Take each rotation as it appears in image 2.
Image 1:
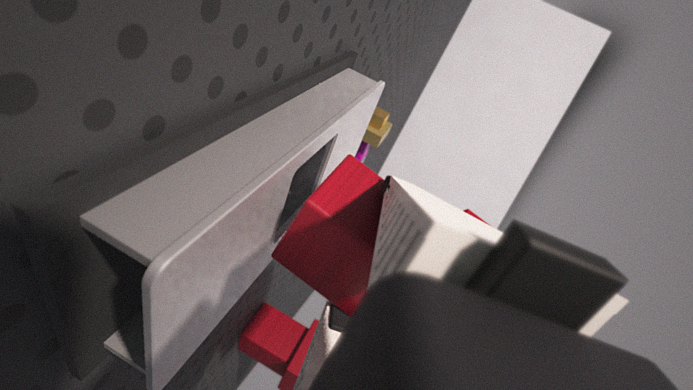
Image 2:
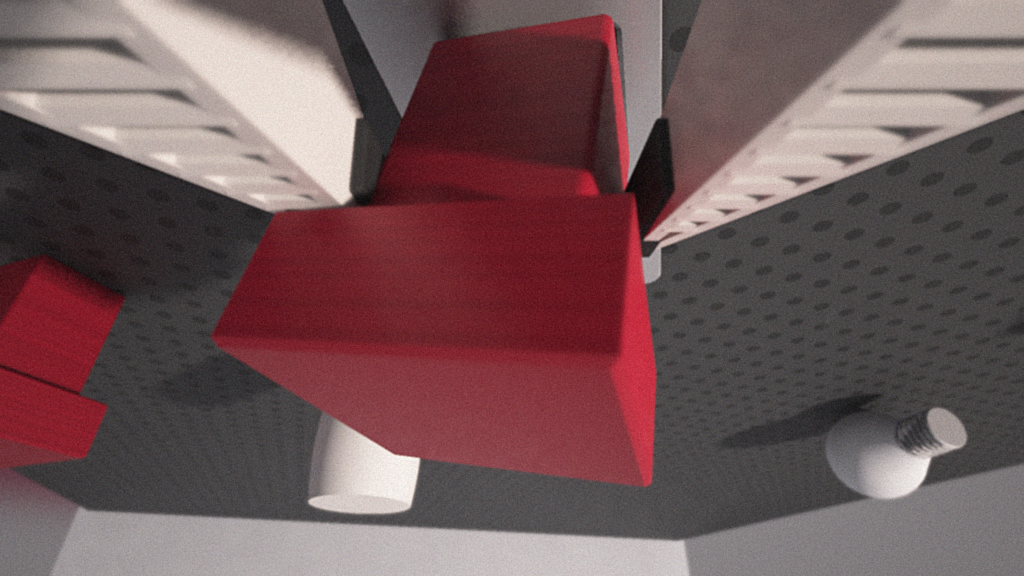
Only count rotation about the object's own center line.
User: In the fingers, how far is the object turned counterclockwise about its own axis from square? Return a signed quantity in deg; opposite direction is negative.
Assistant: 16
